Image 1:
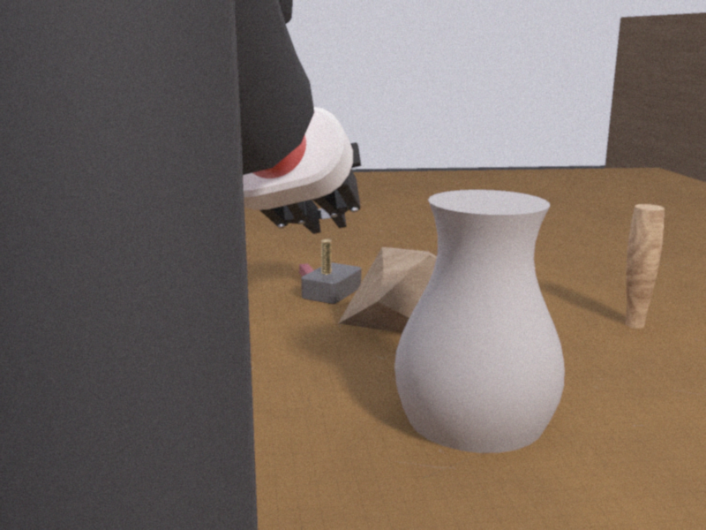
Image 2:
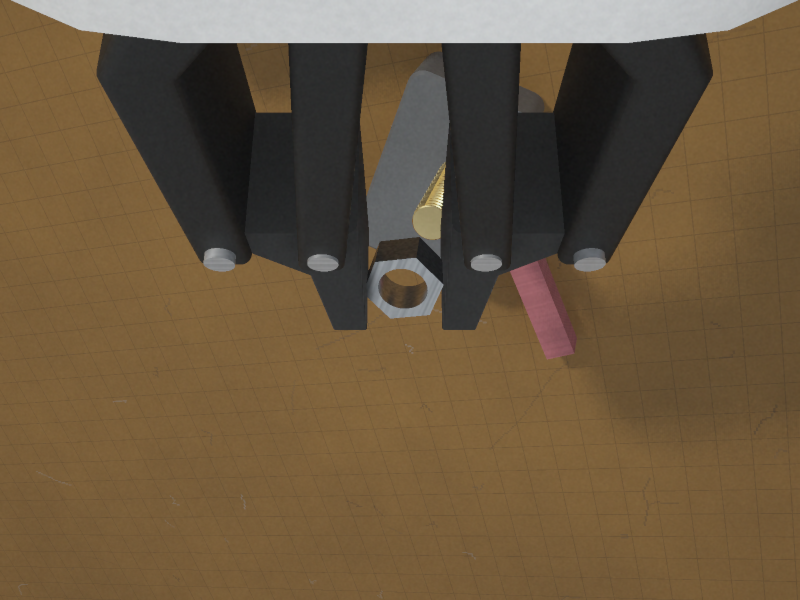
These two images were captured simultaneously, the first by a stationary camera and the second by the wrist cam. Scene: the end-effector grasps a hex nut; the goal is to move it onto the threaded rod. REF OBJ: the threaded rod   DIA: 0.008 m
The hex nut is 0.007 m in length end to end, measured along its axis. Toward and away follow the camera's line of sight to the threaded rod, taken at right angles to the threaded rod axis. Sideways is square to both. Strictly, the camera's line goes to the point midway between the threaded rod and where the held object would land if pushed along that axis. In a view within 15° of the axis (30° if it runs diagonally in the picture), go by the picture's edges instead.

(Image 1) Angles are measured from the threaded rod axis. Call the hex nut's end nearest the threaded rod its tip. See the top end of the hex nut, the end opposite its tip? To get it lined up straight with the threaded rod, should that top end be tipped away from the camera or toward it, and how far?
Toward the camera, 8 degrees.
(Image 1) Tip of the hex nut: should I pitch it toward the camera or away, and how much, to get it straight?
Away, 8°
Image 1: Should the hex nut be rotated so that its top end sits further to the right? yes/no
yes
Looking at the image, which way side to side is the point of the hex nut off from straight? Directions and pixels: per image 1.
Right
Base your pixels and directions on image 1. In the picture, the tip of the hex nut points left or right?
right
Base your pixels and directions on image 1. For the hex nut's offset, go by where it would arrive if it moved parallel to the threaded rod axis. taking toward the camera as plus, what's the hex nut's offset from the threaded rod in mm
-0.6 mm
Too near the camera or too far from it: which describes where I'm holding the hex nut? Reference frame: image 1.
Too far from it.
